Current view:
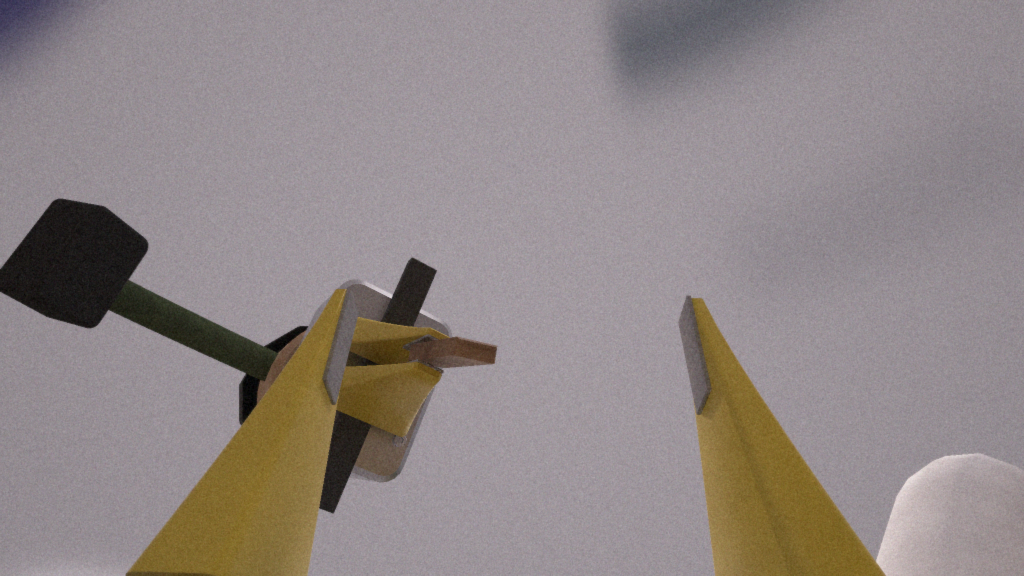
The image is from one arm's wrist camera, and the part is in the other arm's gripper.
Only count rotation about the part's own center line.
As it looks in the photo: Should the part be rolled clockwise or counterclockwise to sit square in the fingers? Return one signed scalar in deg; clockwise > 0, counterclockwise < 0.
14
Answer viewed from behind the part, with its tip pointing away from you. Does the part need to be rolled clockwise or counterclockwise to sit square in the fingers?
counterclockwise
